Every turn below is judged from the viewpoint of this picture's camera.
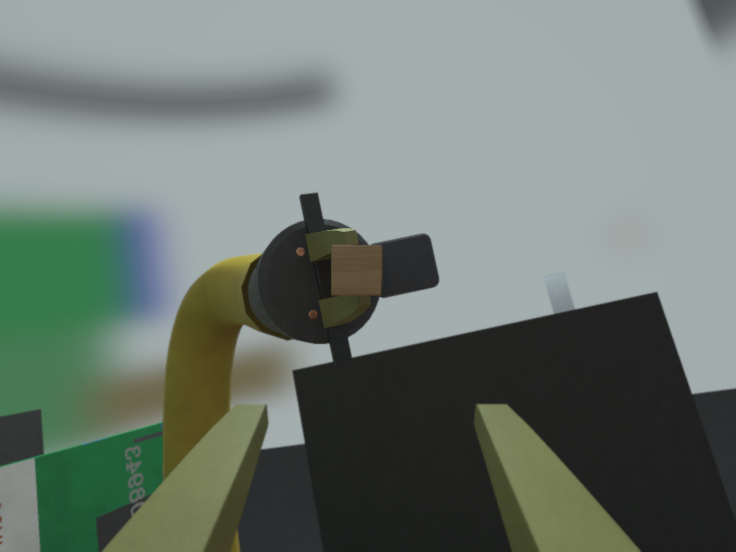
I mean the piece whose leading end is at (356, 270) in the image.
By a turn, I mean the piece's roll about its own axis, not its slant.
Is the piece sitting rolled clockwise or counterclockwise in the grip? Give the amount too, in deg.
12° clockwise
